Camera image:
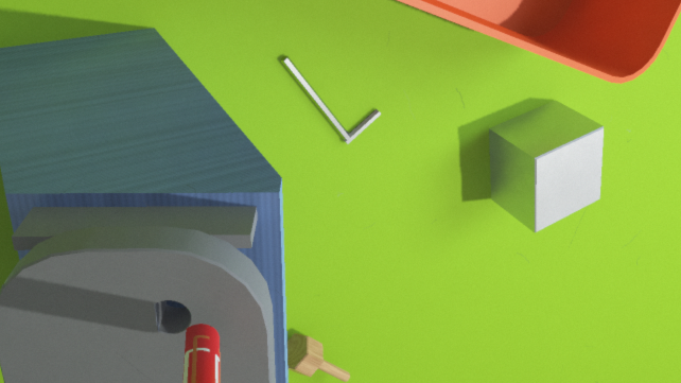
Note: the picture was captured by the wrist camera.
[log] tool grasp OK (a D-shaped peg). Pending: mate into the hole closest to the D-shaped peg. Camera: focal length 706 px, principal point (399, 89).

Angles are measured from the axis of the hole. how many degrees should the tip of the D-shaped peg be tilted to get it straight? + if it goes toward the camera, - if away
+11°
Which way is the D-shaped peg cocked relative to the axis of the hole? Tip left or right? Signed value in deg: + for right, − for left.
-7
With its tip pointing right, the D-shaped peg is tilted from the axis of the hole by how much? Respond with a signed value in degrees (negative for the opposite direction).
-7
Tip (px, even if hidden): (199, 339)
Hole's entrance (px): (169, 317)
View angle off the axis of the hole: 43°
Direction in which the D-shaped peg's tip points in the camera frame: [-0.24, -0.26, 0.93]
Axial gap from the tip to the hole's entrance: 4 mm
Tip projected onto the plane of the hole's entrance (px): (203, 323)
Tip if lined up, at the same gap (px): (164, 333)
